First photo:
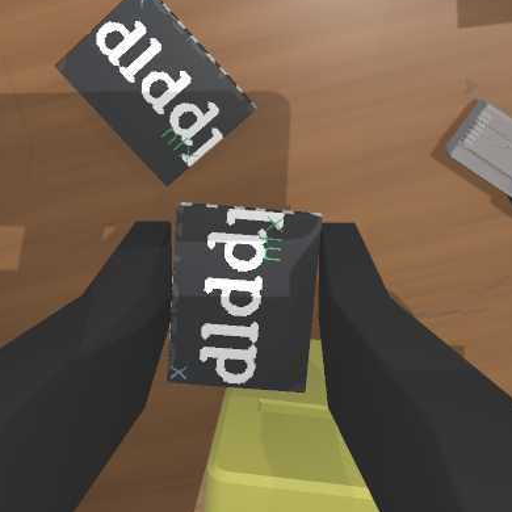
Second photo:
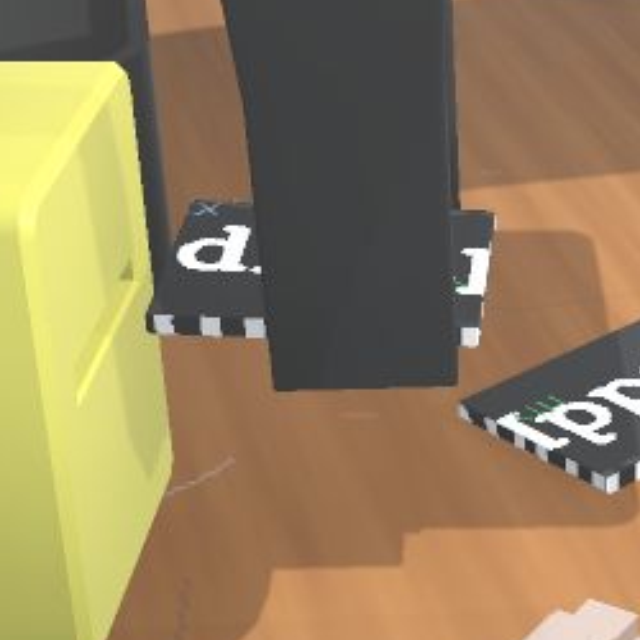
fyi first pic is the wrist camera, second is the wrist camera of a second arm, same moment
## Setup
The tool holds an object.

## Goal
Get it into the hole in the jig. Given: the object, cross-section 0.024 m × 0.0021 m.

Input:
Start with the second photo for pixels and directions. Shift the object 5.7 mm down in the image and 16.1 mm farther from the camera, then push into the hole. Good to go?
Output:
Not yet. That move goes the wrong way. Tilt the object's tail end 2° up in the image, pivoting on its leading end. Twist it 4° clockwise, as seen from its tail end. Move the object 5.7 mm down in the image and 16.1 mm closer to the camera. Then guide it straight in.
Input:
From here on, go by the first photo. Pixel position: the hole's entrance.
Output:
(332, 412)
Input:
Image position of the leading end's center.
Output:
(236, 385)
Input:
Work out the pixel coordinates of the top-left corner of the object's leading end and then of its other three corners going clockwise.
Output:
(168, 377), (304, 387), (305, 393), (166, 383)
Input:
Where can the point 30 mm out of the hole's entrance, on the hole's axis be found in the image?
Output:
(350, 249)
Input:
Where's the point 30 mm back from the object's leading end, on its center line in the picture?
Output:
(249, 220)
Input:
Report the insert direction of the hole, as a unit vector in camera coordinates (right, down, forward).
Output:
[-0.08, 0.97, 0.25]
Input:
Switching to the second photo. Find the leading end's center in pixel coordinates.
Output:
(169, 263)
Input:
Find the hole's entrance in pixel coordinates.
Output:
(108, 322)
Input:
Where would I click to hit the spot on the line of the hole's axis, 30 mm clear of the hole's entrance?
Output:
(428, 323)
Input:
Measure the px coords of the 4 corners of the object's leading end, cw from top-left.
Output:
(191, 199), (192, 217), (146, 333), (144, 314)
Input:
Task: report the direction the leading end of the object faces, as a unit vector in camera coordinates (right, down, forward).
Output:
[-1.00, -0.04, 0.07]
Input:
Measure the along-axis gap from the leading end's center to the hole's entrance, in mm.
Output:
2.2 mm
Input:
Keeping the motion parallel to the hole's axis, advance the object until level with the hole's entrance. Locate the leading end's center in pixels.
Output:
(148, 263)
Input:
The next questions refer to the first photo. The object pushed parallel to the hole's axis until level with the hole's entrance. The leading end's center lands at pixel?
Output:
(235, 396)
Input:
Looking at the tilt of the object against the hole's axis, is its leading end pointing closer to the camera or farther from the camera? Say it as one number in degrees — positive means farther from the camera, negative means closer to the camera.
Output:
-2
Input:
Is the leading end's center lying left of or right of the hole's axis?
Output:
left
